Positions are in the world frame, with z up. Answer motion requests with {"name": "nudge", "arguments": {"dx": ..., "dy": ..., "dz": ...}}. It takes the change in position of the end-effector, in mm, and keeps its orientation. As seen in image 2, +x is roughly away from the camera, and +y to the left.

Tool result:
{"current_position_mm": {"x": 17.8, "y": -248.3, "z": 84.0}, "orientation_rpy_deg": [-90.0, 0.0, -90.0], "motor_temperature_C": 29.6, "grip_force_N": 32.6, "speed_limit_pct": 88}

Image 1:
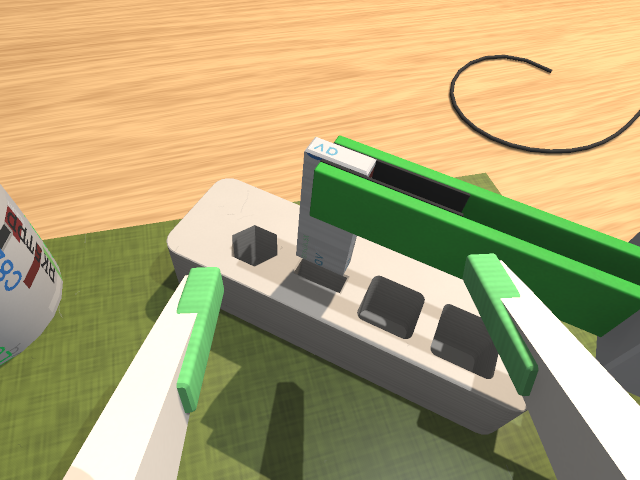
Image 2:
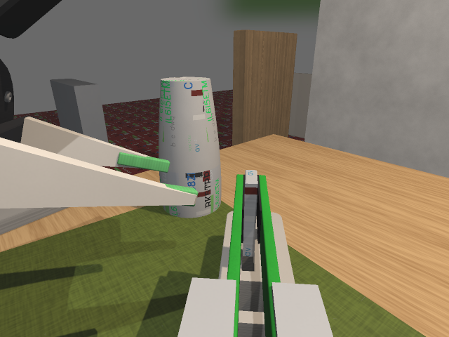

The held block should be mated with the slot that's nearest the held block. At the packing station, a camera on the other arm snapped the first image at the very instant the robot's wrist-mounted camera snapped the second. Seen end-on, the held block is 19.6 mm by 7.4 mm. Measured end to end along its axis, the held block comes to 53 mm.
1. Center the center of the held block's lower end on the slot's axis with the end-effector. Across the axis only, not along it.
{"name": "nudge", "arguments": {"dx": -0.1, "dy": 0.0, "dz": 0.0}}
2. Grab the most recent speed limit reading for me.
88%
